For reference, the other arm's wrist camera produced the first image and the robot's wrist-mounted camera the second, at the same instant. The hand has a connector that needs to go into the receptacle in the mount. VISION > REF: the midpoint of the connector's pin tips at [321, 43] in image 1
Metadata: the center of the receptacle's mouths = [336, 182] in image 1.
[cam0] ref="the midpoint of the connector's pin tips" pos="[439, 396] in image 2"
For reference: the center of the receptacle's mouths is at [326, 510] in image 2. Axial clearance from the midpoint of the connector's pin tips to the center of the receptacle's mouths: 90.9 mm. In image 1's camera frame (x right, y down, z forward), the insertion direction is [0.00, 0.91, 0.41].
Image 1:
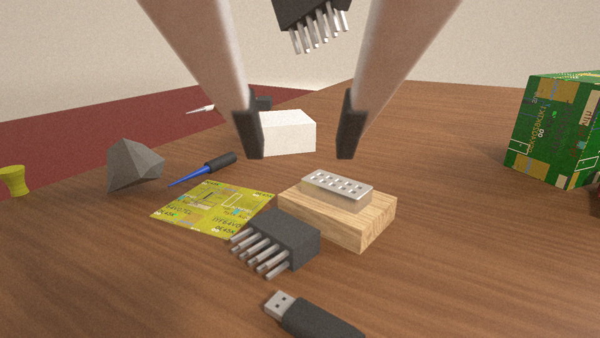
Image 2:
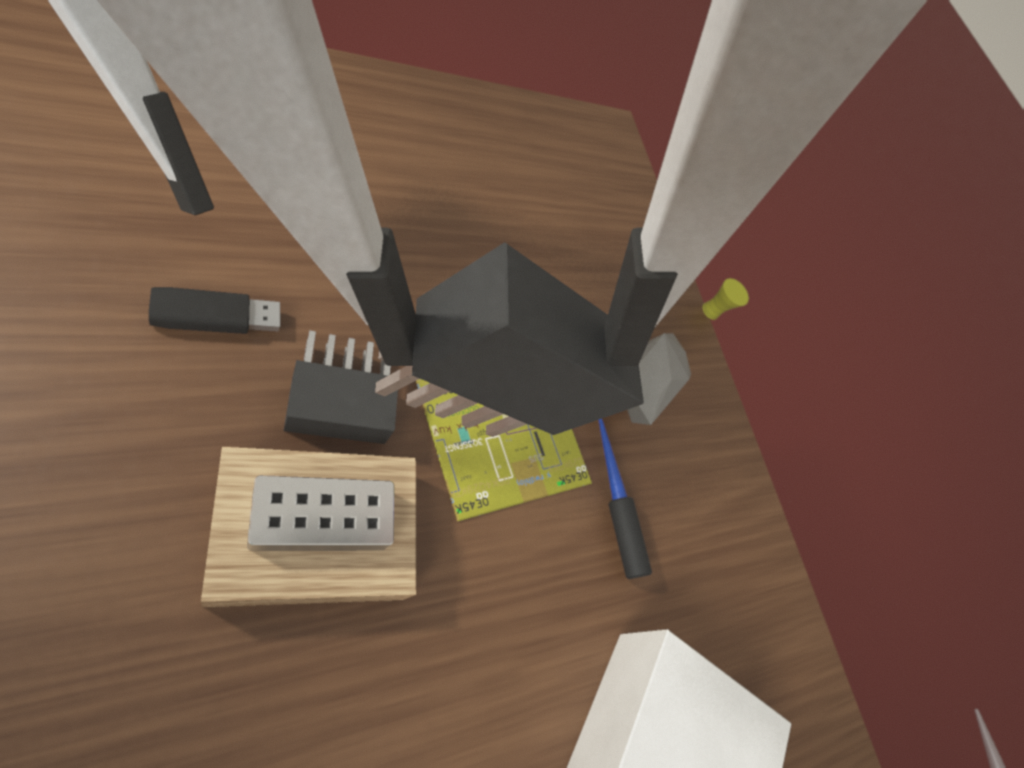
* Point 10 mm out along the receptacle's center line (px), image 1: [336, 169]
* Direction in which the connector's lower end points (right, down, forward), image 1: [0.31, 0.94, 0.14]
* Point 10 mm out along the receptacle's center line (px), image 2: [330, 503]
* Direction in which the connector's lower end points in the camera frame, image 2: [-0.73, 0.32, 0.60]
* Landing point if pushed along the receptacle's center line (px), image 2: [362, 495]
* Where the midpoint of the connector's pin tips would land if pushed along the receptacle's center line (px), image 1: [317, 180]
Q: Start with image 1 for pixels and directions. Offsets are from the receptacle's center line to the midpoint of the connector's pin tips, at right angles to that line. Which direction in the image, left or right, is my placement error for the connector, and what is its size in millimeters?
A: Left, 13.2 mm
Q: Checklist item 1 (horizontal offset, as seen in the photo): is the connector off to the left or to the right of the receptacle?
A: Left
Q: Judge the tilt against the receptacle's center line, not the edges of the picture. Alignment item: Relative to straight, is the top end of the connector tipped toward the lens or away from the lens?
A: The top end is tipped 14° away from the lens.
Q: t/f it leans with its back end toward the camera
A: false
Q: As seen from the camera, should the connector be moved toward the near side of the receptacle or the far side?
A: near
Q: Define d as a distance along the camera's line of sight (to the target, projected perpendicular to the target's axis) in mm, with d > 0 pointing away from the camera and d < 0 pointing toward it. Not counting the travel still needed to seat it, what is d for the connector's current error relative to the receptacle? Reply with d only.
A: 2.1
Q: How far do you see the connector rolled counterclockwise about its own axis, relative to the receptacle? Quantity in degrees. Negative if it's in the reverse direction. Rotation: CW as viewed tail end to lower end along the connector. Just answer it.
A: -4
